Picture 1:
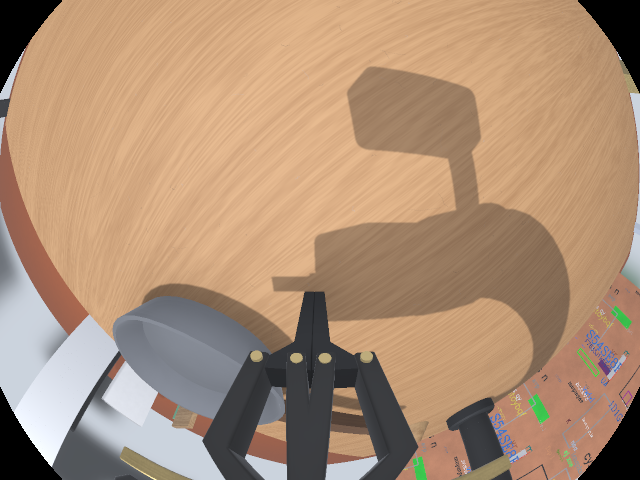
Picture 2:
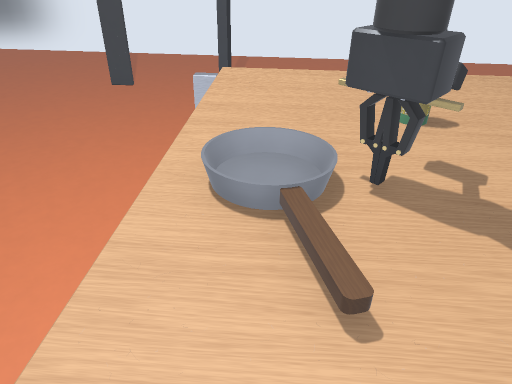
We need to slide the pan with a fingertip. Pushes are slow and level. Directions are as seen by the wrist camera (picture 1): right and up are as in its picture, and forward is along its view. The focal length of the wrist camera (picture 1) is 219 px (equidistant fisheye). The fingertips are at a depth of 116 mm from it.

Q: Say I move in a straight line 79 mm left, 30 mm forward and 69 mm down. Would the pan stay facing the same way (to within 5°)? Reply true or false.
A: true

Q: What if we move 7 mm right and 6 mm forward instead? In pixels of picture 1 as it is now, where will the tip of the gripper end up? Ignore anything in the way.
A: [326, 299]
